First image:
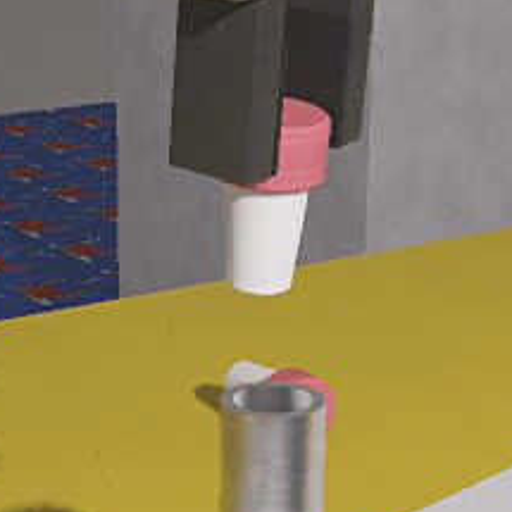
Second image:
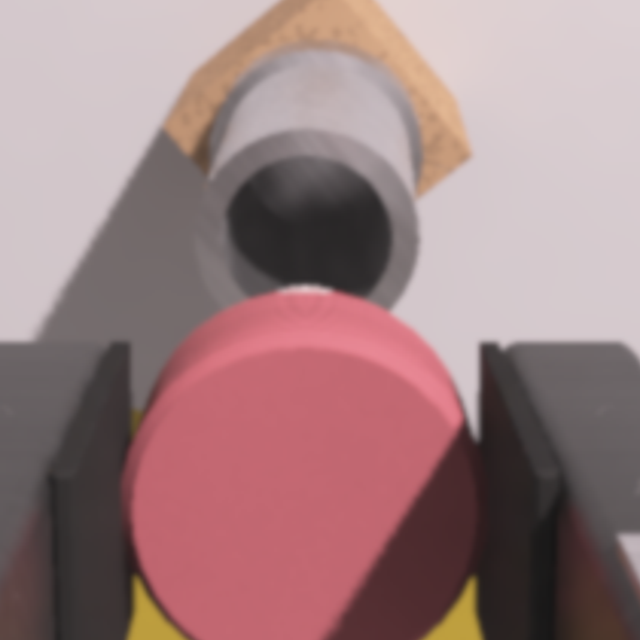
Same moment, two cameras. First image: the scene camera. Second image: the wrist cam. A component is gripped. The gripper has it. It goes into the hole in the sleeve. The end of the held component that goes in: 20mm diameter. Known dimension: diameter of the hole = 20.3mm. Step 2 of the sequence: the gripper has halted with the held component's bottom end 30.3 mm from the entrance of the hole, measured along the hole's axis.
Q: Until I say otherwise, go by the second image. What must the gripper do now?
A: Tilt the component's rear end 5° to the far side, pivoting on its leading end. Shift the component 1 mm left and 4 mm to the near side. Then guide it straight in.
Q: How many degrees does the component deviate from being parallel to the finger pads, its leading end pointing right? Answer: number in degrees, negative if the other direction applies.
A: 0
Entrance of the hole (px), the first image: [273, 399]
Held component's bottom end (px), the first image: [258, 281]
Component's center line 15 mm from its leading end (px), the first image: [263, 224]
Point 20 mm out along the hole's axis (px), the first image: [275, 323]
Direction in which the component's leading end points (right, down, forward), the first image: [-0.10, 0.90, 0.43]
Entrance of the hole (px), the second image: [306, 239]
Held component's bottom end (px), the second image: [304, 363]
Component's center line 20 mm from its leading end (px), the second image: [304, 422]
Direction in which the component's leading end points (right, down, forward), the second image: [0.00, -0.19, 0.98]
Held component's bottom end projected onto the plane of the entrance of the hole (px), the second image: [312, 275]
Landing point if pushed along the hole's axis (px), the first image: [256, 396]
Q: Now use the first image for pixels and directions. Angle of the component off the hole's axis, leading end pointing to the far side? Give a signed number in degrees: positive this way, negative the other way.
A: +4
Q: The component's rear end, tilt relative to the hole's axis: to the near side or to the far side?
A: Near side
